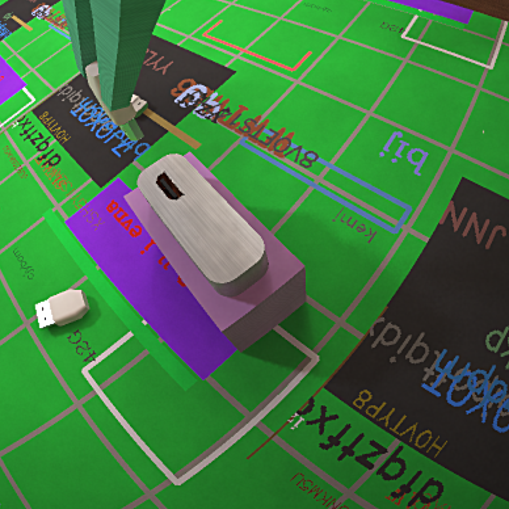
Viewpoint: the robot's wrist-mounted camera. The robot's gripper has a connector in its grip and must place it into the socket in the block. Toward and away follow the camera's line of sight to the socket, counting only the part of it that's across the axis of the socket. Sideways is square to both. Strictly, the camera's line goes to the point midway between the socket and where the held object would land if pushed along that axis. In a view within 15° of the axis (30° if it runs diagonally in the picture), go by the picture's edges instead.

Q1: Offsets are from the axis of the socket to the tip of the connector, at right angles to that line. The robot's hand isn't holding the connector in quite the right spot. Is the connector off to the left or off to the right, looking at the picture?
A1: It's off to the left.
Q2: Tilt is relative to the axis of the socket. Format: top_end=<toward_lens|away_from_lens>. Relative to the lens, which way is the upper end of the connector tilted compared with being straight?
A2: top_end=away_from_lens
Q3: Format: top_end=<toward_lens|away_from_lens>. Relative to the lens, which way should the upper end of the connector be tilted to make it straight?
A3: top_end=toward_lens
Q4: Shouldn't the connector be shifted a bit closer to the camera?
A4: Yes
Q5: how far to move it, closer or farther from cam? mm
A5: closer, 8.1 mm
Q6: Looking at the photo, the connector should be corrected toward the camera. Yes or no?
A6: Yes
